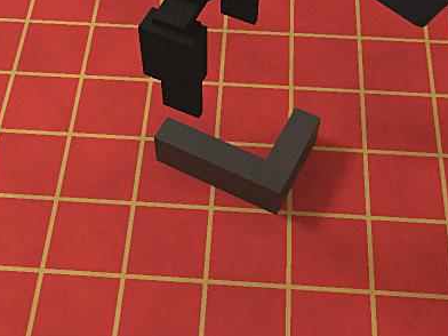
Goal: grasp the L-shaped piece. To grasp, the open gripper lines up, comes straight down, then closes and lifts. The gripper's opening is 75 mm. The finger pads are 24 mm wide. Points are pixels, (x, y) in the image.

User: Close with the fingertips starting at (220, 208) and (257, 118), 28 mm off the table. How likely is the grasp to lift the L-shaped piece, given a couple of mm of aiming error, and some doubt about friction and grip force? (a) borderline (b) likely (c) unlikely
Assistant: a
